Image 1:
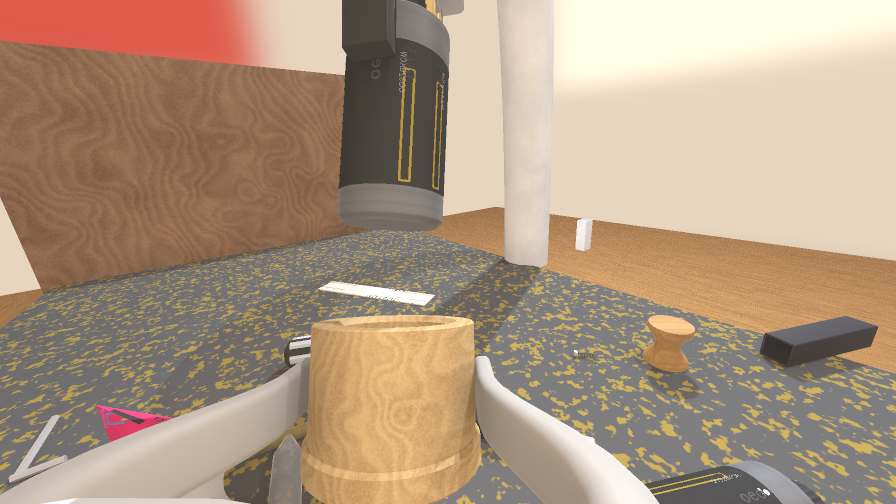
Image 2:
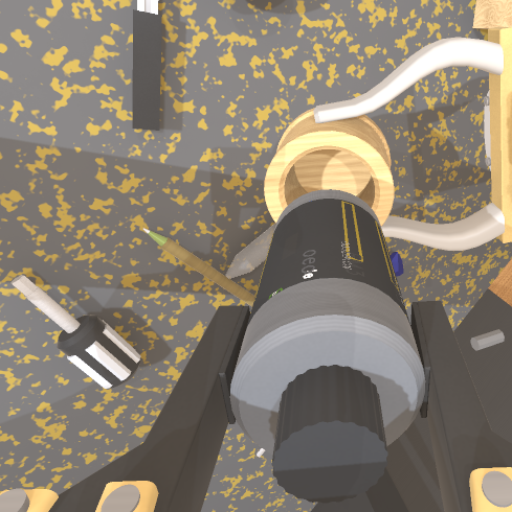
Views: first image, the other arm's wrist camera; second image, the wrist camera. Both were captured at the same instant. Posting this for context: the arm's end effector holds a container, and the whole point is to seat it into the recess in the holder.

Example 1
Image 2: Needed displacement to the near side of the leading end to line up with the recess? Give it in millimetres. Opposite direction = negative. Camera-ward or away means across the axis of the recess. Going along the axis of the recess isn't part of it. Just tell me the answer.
1.5
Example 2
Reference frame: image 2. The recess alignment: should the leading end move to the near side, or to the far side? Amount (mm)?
1.5 mm to the near side
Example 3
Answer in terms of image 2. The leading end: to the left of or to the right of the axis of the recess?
Right
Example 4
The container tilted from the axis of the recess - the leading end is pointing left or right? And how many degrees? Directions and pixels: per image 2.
3° left
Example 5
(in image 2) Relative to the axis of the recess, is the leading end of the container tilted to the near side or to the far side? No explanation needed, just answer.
Far side
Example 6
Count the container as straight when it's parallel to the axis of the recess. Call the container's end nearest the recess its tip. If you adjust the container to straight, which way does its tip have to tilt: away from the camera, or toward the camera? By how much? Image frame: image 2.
Toward the camera, 4 degrees
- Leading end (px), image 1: (390, 226)
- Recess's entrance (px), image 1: (395, 320)
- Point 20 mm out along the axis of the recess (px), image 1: (396, 265)
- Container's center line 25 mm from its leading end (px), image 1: (394, 158)
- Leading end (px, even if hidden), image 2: (328, 237)
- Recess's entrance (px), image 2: (329, 194)
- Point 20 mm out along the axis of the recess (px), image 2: (326, 215)
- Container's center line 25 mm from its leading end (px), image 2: (329, 274)
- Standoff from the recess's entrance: 34.3 mm
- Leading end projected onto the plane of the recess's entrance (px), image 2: (333, 198)
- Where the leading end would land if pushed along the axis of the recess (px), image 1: (389, 321)
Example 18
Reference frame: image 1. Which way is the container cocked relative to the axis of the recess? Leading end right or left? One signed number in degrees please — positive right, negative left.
-2
